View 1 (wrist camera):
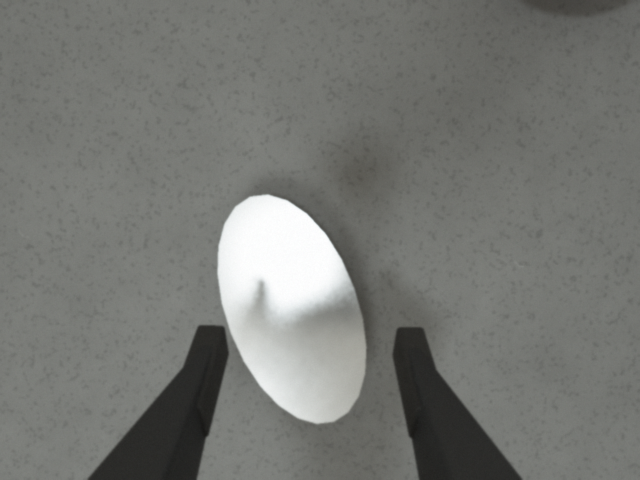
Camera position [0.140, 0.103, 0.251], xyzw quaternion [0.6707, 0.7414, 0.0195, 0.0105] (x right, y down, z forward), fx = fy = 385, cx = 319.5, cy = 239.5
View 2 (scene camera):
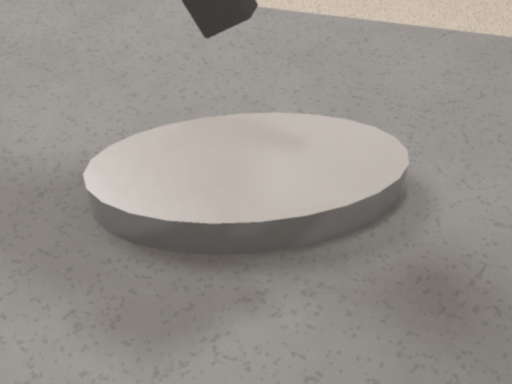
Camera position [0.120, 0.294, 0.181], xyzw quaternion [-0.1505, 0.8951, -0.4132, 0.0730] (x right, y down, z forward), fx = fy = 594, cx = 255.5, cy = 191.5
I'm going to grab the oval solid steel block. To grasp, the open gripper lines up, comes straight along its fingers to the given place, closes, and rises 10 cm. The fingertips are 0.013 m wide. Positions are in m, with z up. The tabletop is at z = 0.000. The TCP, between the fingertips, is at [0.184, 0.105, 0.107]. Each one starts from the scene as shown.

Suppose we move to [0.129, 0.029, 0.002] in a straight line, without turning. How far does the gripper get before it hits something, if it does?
About 0.115 m

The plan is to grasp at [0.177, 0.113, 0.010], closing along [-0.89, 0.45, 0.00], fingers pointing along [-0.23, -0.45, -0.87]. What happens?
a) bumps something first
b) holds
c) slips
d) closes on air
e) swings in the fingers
a

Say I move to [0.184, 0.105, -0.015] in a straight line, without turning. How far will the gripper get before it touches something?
About 0.086 m
